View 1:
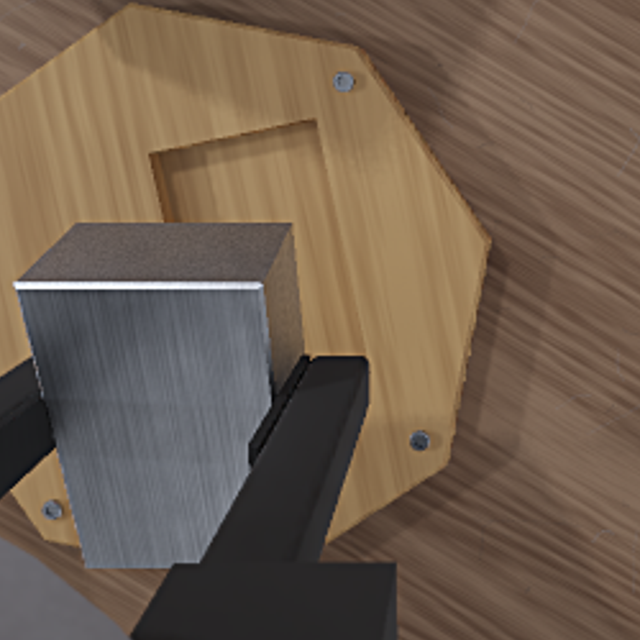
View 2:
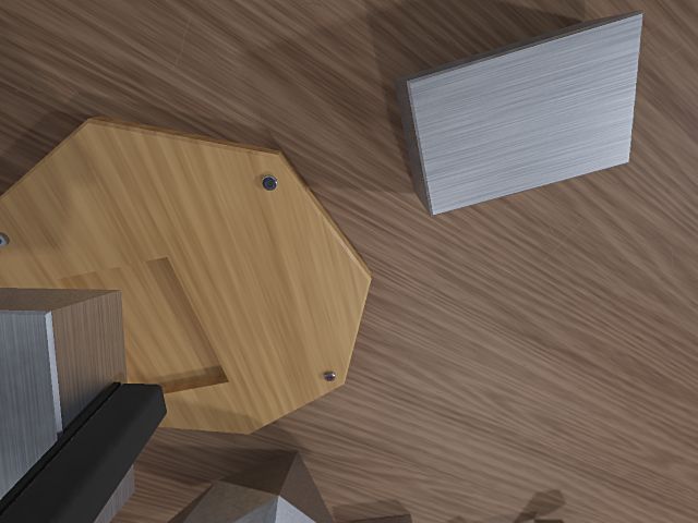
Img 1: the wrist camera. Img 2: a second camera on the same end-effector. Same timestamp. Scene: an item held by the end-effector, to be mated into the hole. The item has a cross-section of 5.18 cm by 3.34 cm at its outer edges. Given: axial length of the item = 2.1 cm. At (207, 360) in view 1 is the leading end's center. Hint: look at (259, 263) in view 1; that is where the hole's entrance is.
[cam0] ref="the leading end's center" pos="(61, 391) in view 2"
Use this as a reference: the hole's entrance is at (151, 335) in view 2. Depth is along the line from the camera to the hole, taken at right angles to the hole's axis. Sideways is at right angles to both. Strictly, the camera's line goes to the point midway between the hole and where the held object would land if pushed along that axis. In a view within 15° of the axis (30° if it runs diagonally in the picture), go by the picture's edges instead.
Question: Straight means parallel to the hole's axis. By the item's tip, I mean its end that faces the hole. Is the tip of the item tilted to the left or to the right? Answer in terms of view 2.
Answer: The tip is tilted to the right.

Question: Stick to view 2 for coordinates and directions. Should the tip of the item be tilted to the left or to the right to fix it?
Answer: The tip should be tilted to the left.

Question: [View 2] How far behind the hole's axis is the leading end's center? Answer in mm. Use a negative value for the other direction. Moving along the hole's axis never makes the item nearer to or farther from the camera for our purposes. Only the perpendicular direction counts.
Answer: -7

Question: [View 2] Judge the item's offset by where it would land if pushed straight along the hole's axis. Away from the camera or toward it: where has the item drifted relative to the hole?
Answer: Toward it

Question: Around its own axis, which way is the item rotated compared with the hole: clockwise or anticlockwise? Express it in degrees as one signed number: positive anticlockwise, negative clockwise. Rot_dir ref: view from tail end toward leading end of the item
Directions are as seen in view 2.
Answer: -12

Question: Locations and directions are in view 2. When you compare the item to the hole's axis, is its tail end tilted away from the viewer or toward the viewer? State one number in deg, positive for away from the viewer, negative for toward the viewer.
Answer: -14

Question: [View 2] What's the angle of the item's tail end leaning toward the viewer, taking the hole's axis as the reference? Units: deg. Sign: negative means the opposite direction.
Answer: 14

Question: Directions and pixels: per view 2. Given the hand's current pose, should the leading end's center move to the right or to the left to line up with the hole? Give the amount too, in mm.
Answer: Right, 10 mm

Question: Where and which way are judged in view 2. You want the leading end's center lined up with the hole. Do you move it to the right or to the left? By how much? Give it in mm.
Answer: Right, 10 mm
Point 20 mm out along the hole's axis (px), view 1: (225, 276)
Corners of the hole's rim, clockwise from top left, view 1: (148, 153), (315, 117), (370, 373), (205, 405)
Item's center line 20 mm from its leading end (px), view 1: (168, 436)
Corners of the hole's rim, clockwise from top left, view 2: (56, 279), (167, 257), (229, 382), (138, 398)
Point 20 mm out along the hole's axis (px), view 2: (122, 378)
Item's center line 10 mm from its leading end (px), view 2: (25, 413)
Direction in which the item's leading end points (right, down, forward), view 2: [0.00, -0.13, 0.99]
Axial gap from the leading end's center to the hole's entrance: 36 mm
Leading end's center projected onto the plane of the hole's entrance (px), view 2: (133, 307)
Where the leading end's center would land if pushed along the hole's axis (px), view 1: (274, 320)
